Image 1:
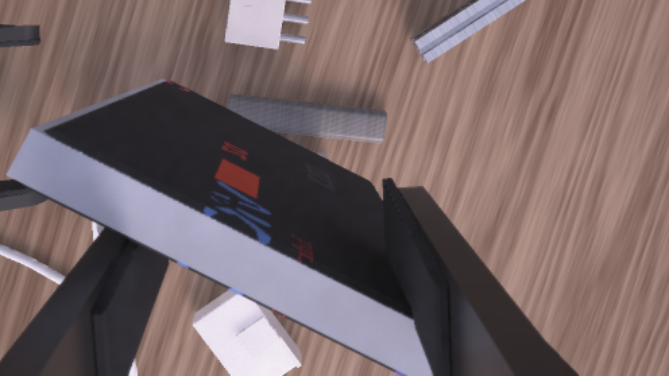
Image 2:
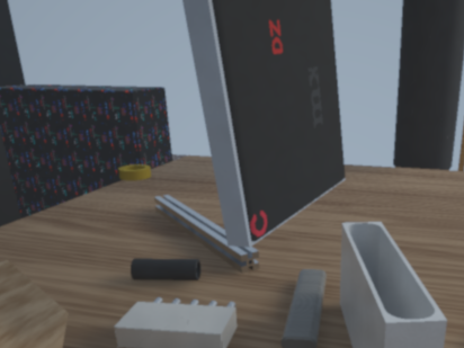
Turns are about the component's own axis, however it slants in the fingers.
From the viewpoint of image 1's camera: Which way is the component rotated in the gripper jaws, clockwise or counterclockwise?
Clockwise

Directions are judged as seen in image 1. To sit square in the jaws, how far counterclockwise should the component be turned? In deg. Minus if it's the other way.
30

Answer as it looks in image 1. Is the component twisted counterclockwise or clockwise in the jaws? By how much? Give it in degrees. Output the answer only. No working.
30 degrees clockwise

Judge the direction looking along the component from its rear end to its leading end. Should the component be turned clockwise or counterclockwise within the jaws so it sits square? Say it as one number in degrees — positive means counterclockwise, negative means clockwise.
30
